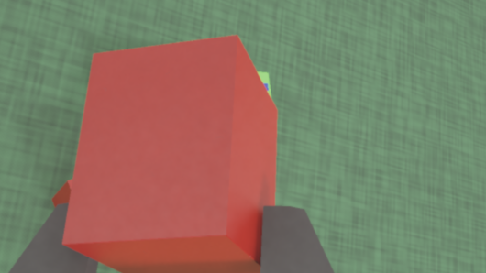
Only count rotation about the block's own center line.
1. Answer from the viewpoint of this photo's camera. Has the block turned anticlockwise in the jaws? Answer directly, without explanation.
Yes
